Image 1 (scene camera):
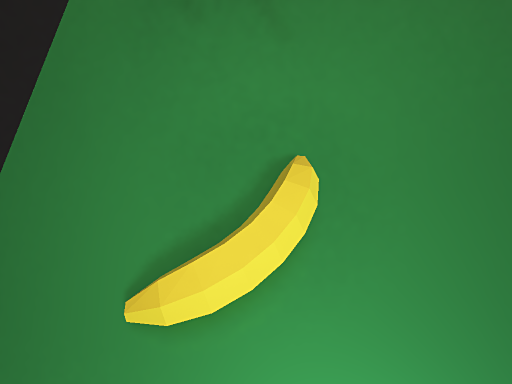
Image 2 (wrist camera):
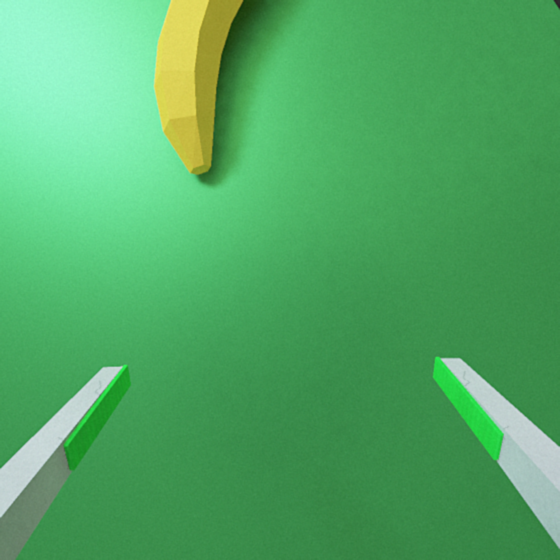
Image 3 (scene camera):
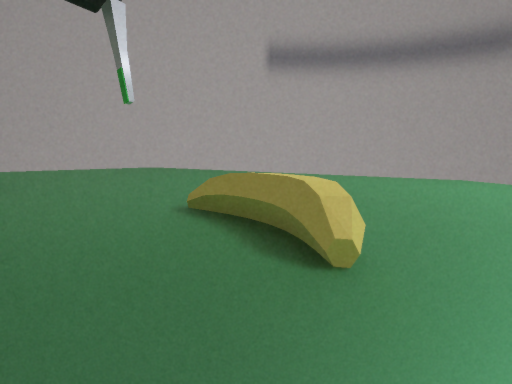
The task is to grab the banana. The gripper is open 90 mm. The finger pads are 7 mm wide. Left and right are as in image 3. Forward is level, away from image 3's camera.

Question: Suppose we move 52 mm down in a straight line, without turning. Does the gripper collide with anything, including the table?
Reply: No
